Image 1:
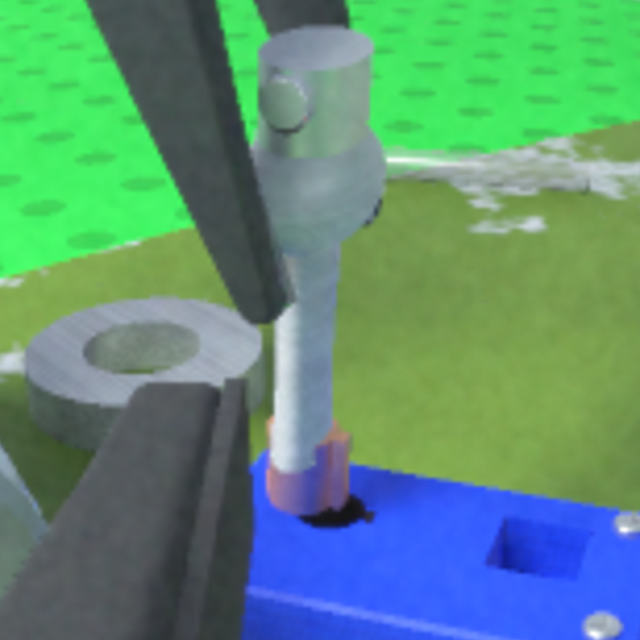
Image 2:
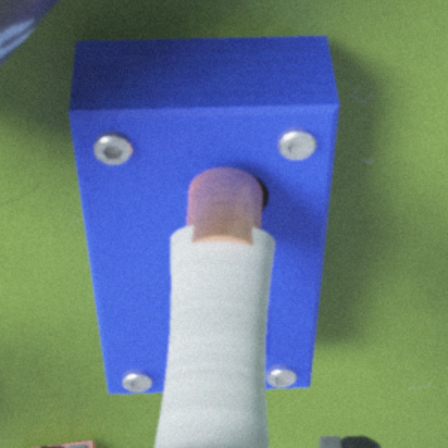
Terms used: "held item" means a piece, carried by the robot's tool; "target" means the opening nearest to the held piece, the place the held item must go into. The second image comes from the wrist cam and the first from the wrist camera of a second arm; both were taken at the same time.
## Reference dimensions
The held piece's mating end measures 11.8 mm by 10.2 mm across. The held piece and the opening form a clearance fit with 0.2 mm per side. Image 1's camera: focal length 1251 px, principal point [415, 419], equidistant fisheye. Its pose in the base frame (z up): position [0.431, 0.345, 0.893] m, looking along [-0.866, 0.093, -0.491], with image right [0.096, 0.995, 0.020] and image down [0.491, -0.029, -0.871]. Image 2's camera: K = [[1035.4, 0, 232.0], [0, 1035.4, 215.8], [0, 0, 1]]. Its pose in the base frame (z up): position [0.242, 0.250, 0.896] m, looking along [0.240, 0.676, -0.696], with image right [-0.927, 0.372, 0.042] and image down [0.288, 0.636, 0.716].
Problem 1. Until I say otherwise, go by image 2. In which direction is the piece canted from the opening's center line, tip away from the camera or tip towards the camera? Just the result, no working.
towards
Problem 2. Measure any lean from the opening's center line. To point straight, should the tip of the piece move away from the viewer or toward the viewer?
away
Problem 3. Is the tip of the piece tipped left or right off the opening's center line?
right
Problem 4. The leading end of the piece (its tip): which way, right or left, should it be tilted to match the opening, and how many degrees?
Left, 5°
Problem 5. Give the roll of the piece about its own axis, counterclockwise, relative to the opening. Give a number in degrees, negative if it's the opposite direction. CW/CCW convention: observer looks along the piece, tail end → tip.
0
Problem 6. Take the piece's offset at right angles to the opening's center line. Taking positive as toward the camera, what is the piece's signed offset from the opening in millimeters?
+4.1 mm
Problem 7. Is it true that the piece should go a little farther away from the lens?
Yes
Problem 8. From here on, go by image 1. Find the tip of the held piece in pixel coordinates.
[301, 494]
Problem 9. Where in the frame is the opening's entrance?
[330, 509]
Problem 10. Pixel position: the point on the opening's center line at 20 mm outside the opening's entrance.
[328, 389]
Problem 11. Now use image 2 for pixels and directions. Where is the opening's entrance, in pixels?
[233, 197]
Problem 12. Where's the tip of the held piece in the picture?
[225, 190]
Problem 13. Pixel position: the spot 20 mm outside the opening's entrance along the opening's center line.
[239, 305]
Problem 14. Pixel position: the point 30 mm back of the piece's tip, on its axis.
[215, 376]
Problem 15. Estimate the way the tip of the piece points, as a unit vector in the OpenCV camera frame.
[0.04, -0.77, 0.64]
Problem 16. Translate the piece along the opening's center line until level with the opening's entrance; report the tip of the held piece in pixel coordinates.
[225, 177]
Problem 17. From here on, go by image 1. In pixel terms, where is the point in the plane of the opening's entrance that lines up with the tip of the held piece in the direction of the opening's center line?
[302, 508]
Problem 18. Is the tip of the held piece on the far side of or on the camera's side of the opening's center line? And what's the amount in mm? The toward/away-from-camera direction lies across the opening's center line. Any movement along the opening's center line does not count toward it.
far side, 0.4 mm
